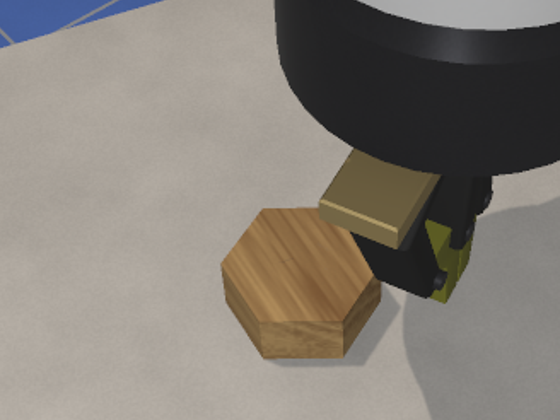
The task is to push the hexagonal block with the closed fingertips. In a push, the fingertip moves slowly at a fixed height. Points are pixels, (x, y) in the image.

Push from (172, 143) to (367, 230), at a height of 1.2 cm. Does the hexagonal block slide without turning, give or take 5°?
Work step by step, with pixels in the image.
In the image, it goes mostly right.
The center of mass is at (302, 282). Projected to the push's height, it's at (302, 273).
The push's line passes above the center of mass.
Pushing right, above the center of mass, turns it clockwise.
Answer: No
